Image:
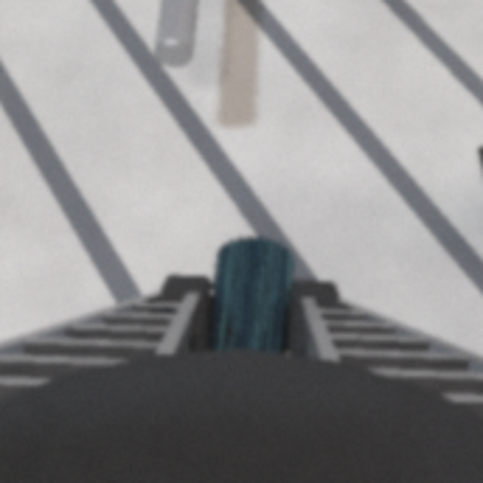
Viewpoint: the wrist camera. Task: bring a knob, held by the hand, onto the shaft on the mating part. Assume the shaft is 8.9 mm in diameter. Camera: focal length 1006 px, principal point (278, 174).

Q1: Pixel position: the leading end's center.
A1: (255, 258)
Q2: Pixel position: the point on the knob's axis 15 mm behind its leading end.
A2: (248, 327)
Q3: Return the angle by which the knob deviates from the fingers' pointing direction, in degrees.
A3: 46°
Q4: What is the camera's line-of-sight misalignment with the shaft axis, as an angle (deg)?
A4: 46°
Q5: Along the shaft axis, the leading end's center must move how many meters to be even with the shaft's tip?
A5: 0.0532 m
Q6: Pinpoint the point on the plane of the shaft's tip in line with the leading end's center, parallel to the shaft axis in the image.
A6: (263, 57)
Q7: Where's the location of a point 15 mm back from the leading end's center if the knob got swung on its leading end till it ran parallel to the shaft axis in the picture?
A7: (253, 327)
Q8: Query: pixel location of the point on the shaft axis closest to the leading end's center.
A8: (149, 256)
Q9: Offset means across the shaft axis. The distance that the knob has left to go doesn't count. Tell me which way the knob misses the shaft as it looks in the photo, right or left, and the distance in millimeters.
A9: Right, 20.0 millimeters
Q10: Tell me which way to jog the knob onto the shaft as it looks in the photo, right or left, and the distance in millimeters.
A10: Left, 20.0 millimeters
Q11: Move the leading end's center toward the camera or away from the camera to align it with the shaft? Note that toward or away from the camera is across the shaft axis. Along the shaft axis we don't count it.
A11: Away
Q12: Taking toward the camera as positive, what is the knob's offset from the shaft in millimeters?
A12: 2.2 mm
